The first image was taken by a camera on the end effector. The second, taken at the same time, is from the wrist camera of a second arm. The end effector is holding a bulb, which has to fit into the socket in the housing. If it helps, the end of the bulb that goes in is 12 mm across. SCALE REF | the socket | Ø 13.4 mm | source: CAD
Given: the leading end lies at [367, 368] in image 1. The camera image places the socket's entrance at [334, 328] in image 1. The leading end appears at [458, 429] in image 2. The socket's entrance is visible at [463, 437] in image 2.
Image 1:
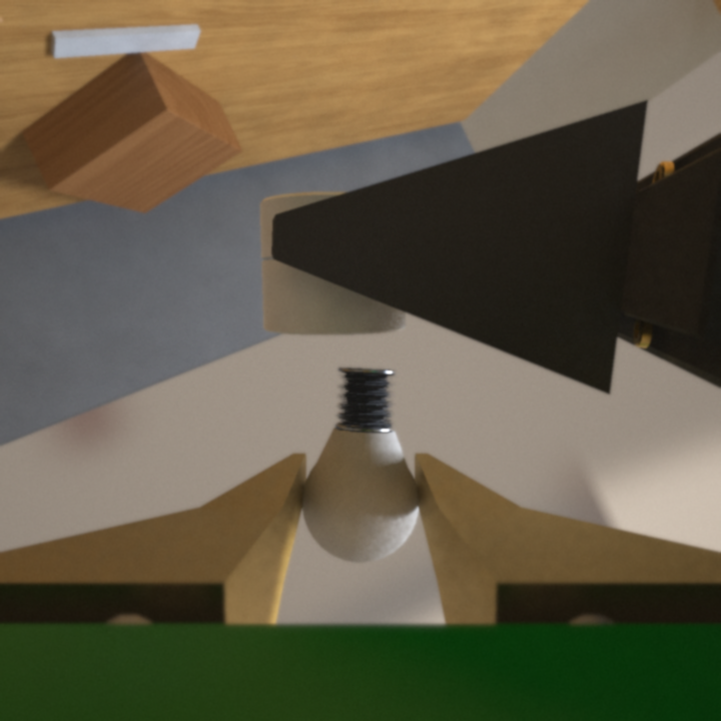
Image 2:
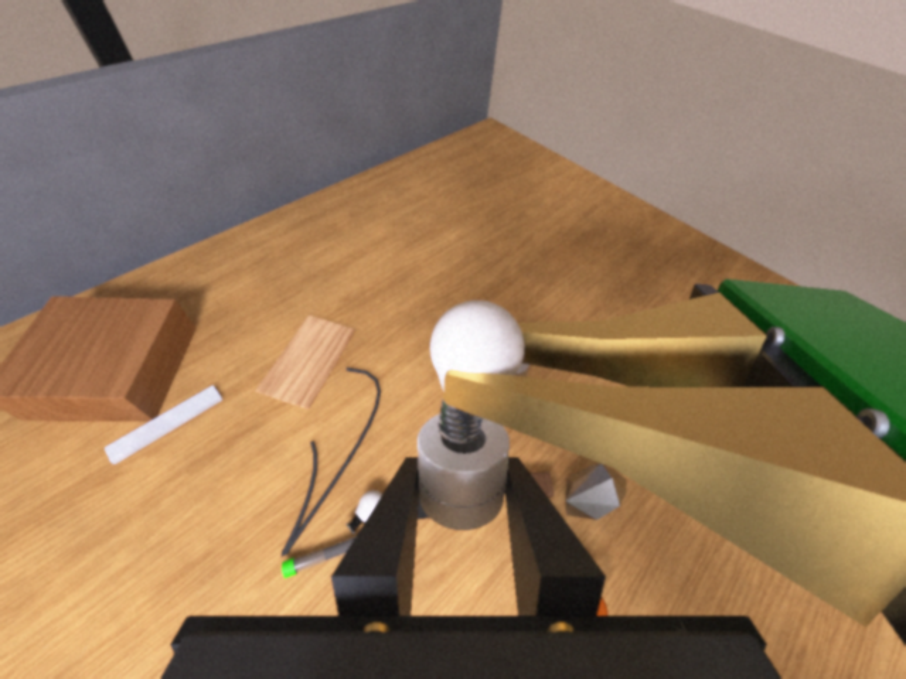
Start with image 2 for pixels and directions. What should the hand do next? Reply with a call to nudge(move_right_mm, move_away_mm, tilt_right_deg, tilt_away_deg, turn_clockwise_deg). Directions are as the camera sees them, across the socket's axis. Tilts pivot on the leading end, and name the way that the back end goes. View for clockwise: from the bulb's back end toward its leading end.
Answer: nudge(1.6, 6.0, -9, -2, 0)
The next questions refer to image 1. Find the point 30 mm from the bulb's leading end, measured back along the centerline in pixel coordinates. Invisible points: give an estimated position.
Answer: [359, 521]
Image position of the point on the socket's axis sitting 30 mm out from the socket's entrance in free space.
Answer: [336, 478]
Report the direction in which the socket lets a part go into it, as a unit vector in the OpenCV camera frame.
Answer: [-0.01, -0.99, -0.13]
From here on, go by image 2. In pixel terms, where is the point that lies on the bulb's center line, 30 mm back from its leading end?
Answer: [480, 332]
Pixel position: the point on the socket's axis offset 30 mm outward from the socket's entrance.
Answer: [466, 349]
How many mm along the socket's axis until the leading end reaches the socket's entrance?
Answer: 7.9 mm
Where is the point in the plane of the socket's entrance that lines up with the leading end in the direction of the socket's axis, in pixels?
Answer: [457, 451]
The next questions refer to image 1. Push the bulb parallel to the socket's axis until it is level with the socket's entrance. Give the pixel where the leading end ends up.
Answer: [366, 328]
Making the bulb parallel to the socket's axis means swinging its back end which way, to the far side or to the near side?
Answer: Far side
